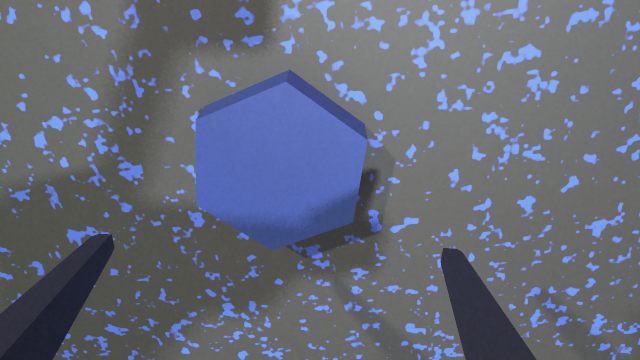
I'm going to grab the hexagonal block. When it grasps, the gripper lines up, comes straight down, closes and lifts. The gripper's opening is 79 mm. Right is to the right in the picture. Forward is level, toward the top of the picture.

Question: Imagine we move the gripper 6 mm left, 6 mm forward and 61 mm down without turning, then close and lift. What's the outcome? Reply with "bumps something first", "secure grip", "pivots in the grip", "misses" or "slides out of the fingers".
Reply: secure grip

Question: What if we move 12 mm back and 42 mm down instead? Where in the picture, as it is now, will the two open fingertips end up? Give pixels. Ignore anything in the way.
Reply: (172, 195) and (411, 205)

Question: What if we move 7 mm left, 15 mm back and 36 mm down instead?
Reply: (148, 211) and (392, 221)

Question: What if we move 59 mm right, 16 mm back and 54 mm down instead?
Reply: (348, 191) and (571, 200)
